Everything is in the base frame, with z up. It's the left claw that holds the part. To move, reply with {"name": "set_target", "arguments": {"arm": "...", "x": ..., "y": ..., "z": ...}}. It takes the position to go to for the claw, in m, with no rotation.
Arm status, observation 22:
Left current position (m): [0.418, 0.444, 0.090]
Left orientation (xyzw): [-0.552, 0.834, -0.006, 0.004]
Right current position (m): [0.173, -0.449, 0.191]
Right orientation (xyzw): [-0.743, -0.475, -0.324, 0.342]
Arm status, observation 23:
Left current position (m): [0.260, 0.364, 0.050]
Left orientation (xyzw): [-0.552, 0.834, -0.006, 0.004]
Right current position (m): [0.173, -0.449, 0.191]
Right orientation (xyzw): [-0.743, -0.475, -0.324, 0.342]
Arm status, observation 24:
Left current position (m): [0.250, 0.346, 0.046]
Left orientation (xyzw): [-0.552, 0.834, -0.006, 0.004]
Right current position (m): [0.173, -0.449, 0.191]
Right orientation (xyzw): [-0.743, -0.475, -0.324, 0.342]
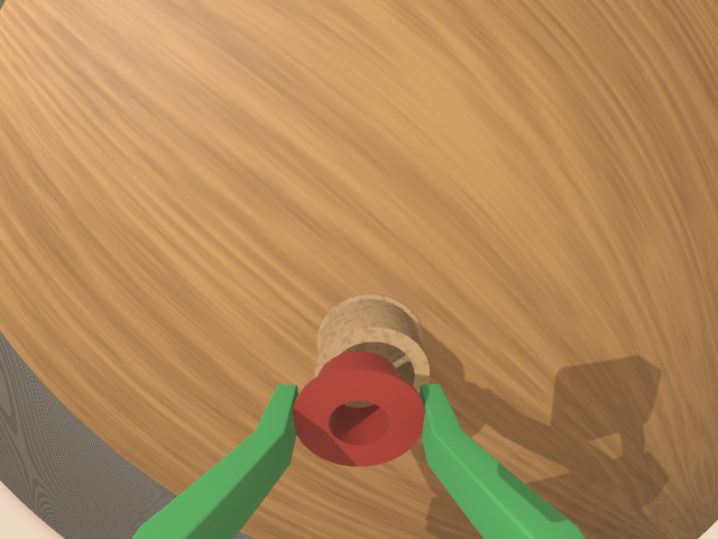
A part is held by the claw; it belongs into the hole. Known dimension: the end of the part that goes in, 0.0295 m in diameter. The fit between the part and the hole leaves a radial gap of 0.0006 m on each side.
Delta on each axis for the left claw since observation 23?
[-0.010, -0.018, -0.004]

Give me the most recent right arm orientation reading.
[-0.743, -0.475, -0.324, 0.342]

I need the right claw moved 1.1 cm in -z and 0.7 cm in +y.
{"name": "set_target", "arguments": {"arm": "right", "x": 0.173, "y": -0.442, "z": 0.180}}

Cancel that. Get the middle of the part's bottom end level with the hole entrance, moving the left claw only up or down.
{"name": "set_target", "arguments": {"arm": "left", "x": 0.250, "y": 0.346, "z": 0.041}}
